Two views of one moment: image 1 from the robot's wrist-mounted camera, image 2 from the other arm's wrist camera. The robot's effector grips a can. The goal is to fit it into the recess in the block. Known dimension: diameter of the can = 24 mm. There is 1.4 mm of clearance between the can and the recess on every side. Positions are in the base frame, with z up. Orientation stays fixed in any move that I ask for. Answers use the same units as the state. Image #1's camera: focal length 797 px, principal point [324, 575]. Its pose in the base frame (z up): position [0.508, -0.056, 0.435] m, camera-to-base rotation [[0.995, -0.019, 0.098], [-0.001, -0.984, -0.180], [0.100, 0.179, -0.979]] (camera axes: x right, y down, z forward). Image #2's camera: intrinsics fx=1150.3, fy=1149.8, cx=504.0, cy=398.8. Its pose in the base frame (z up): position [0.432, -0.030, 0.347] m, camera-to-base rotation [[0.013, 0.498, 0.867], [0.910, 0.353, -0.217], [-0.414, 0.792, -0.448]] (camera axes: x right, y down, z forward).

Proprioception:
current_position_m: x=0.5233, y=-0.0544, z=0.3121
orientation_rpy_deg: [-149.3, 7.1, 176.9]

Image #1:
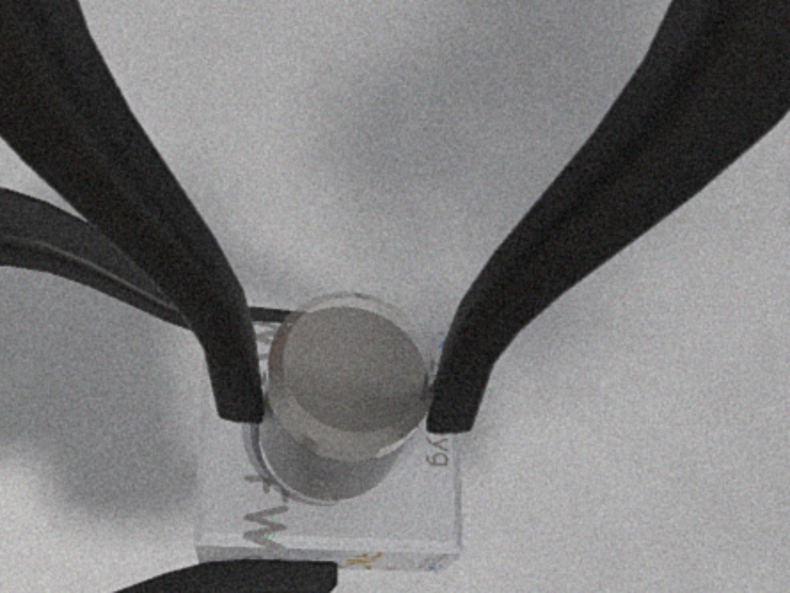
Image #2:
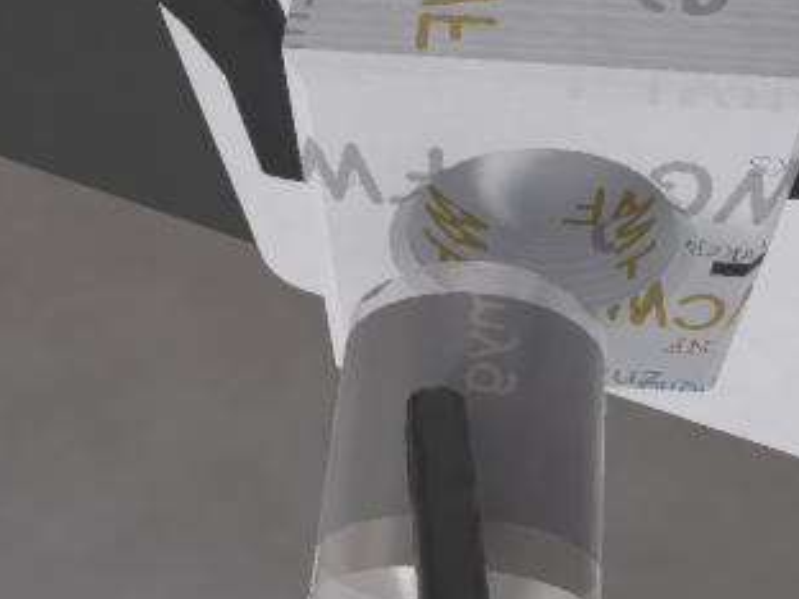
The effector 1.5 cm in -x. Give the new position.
x=0.5083, y=-0.0544, z=0.3121
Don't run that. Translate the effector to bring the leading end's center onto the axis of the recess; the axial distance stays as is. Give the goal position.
x=0.5234, y=-0.0491, z=0.3100
